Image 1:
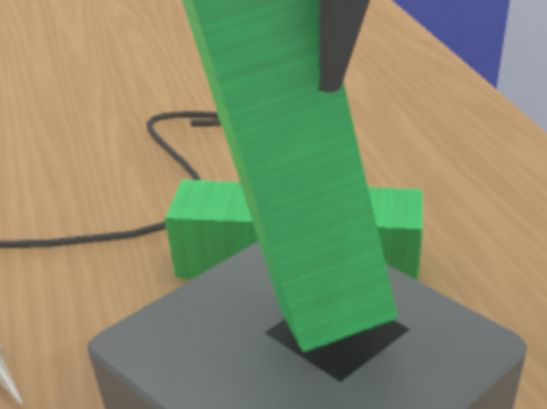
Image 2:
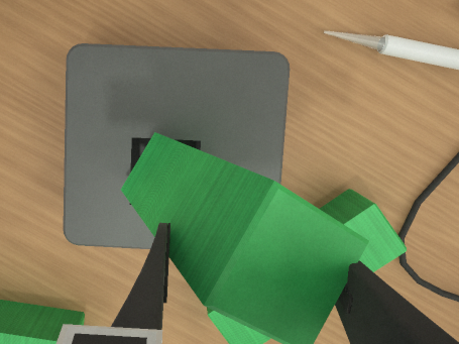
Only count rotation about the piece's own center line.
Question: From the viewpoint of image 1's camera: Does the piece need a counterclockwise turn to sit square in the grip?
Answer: yes
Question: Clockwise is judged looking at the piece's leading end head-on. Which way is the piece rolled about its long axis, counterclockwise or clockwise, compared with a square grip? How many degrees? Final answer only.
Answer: counterclockwise, 29.4°
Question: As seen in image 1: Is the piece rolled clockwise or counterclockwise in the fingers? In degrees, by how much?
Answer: clockwise, 29.4°
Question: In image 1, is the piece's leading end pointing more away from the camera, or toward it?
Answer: away
